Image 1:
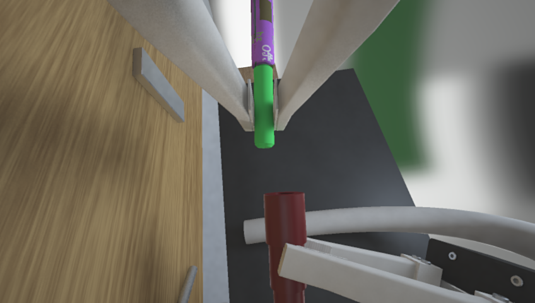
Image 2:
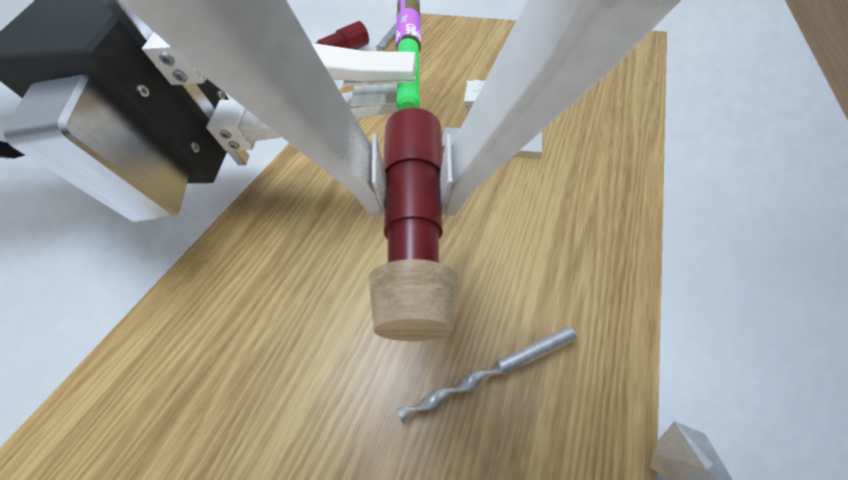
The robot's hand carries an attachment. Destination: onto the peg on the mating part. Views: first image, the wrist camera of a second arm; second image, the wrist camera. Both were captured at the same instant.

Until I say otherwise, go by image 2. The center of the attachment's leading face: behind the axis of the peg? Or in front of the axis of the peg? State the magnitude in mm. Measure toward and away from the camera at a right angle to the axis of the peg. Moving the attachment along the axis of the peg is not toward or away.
10 mm in front
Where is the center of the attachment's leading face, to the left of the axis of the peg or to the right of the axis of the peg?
Right
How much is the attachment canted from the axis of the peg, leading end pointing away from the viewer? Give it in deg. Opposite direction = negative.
1
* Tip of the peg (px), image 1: (264, 147)
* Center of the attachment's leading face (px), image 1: (283, 193)
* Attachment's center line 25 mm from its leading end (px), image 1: (286, 241)
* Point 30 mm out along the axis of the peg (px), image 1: (265, 204)
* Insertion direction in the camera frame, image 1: [-0.02, -0.99, 0.10]
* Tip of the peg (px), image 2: (408, 107)
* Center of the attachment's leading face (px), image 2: (413, 130)
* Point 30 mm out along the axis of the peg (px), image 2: (408, 159)
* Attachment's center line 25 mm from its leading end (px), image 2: (413, 180)
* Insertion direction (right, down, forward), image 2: [-0.02, -0.87, 0.49]
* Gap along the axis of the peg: 25 mm
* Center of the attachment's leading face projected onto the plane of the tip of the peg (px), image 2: (412, 88)
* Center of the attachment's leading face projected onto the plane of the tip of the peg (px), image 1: (282, 147)
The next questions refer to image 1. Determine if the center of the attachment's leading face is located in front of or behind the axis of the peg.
Behind
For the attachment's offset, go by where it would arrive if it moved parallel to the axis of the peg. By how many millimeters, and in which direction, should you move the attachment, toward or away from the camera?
4 mm toward the camera
